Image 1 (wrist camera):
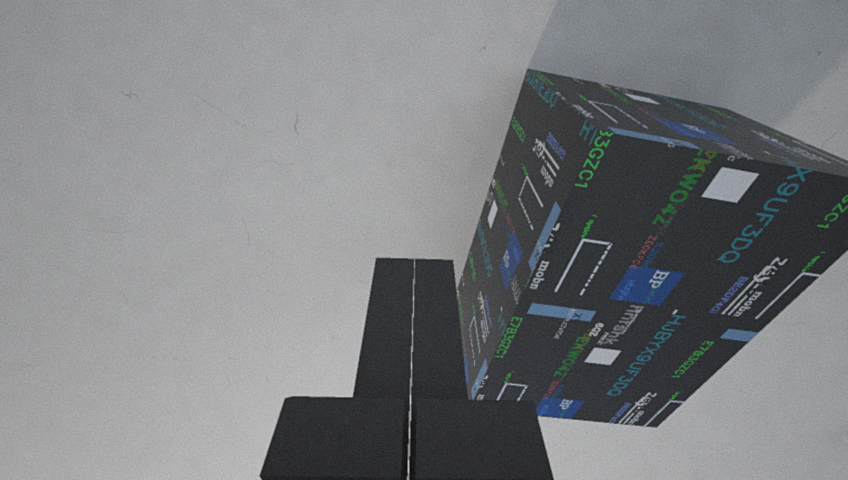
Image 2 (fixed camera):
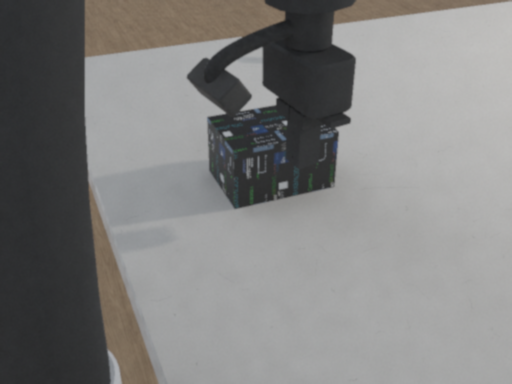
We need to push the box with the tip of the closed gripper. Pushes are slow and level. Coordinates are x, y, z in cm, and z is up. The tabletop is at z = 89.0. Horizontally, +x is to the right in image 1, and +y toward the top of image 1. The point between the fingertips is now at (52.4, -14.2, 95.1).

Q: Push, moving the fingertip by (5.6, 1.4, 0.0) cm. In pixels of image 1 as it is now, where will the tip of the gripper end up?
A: (604, 250)

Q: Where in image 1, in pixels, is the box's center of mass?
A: (596, 260)

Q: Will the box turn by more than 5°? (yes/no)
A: yes

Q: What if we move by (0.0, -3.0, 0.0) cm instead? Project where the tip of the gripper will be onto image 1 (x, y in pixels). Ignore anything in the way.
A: (415, 348)

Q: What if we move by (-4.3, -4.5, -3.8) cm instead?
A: (324, 301)
